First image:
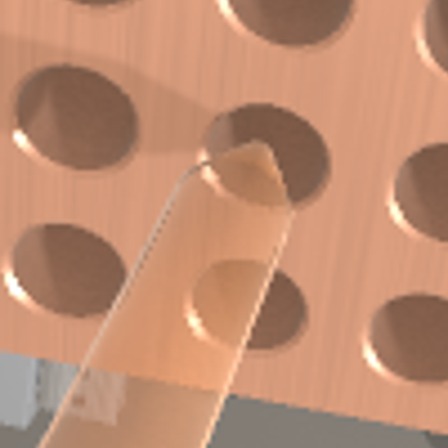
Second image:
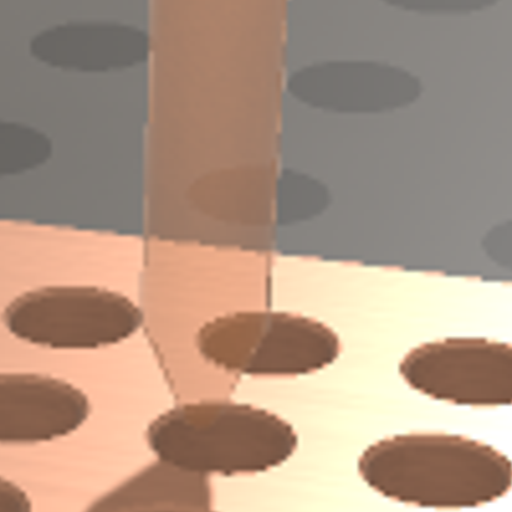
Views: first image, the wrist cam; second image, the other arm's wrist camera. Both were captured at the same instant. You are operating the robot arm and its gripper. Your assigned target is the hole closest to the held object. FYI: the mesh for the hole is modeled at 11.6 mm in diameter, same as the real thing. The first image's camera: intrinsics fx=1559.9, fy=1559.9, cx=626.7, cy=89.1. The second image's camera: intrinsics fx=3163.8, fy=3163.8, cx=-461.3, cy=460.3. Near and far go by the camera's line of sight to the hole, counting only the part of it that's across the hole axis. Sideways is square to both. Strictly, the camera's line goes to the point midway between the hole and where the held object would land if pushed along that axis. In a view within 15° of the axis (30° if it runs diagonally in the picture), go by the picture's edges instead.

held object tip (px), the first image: (257, 153)
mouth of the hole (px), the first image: (265, 160)
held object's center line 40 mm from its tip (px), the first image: (128, 439)
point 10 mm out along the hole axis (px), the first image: (239, 217)
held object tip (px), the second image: (200, 419)
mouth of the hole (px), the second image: (221, 437)
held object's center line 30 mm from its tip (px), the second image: (214, 99)
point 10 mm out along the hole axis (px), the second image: (226, 335)
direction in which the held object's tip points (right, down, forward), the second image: [0.06, 0.87, 0.49]
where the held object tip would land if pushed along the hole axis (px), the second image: (199, 437)
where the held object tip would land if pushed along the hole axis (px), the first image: (262, 143)

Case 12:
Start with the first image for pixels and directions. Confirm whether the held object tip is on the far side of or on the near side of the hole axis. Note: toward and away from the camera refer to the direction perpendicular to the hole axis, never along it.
near side

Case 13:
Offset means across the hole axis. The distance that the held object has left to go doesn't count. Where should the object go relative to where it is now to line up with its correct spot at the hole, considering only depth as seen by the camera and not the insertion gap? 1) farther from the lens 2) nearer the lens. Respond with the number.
1

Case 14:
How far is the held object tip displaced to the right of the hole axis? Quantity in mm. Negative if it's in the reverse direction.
-0.9

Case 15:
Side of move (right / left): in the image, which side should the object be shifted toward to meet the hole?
Right

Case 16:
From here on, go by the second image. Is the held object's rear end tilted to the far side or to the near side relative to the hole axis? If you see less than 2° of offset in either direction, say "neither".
neither
